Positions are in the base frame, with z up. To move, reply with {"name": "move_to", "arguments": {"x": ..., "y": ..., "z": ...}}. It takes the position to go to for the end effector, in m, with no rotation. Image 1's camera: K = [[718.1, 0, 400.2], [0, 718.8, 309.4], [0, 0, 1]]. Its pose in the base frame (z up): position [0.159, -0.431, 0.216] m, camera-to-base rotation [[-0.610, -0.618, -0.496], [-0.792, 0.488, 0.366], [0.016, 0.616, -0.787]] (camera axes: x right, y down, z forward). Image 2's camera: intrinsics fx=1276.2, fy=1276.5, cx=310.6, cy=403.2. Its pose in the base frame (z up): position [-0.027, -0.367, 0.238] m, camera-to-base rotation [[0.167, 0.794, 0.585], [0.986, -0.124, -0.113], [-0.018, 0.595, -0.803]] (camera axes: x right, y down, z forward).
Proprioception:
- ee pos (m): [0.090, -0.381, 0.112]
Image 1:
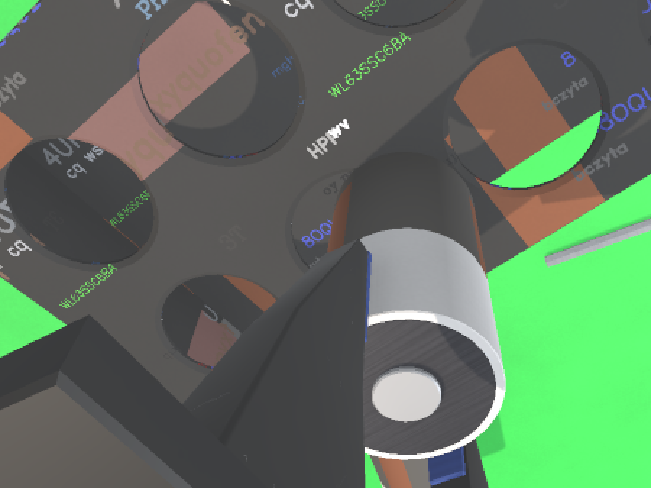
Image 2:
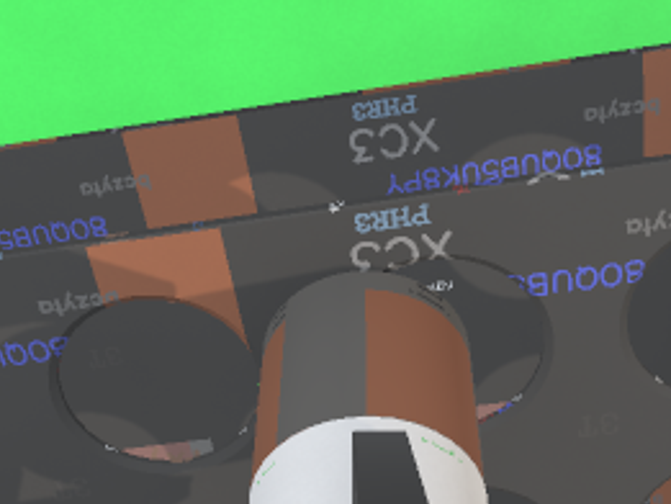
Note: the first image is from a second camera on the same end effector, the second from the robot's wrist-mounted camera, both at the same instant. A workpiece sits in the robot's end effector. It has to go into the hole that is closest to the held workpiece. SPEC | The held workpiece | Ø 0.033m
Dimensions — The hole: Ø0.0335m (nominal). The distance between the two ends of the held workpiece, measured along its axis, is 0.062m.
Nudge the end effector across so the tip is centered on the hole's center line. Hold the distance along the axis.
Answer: {"name": "move_to", "arguments": {"x": 0.092, "y": -0.369, "z": 0.112}}
